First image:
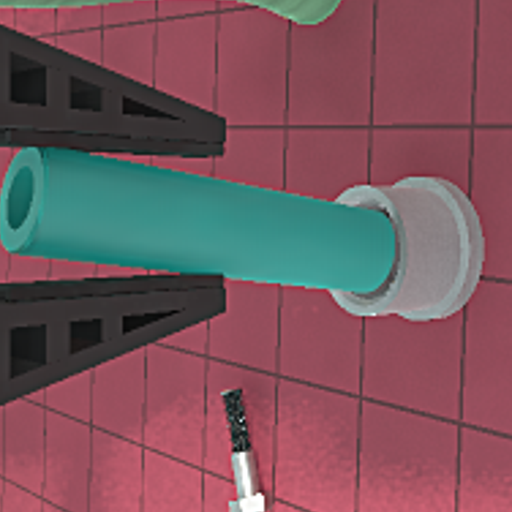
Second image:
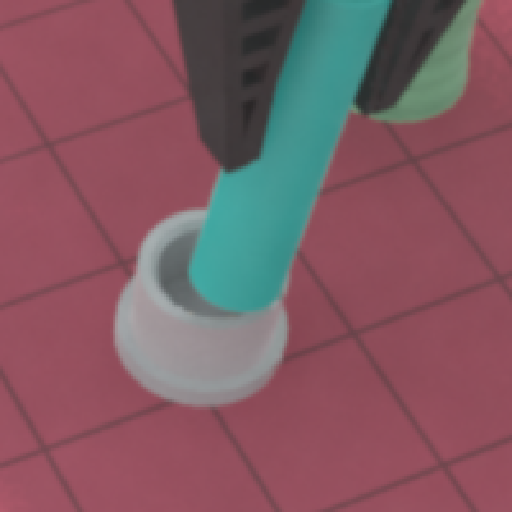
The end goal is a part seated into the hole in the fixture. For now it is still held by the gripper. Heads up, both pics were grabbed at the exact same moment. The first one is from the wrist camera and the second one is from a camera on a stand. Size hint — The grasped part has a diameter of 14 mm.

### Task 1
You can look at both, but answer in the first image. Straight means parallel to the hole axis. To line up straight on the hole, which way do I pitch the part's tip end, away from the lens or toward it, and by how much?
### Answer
Away from the lens, 2°
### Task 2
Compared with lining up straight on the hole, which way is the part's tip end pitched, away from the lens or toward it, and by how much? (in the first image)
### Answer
Toward the lens, 2°
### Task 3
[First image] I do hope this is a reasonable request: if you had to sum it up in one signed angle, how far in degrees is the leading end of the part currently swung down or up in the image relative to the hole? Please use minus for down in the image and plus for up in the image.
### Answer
-9°
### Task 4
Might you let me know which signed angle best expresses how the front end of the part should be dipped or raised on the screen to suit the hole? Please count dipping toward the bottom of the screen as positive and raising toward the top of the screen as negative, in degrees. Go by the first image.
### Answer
-9°
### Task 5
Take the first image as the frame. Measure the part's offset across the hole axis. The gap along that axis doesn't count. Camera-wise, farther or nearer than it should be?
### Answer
Nearer
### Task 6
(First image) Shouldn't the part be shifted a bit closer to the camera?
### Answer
No
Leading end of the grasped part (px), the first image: x=367, y=251
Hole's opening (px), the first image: x=361, y=250
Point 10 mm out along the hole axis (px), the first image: x=315, y=252
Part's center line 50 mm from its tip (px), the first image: x=54, y=202
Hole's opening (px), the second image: x=213, y=267
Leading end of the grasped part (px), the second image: x=235, y=278
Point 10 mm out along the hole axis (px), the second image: x=223, y=223
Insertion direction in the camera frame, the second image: [-0.03, 0.46, 0.89]
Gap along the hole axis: 3 mm
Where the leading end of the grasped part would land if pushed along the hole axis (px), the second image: x=232, y=291
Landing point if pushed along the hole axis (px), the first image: x=382, y=250
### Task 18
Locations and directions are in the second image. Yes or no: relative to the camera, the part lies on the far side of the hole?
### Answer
No
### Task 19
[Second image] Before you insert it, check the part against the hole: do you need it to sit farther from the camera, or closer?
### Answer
Farther
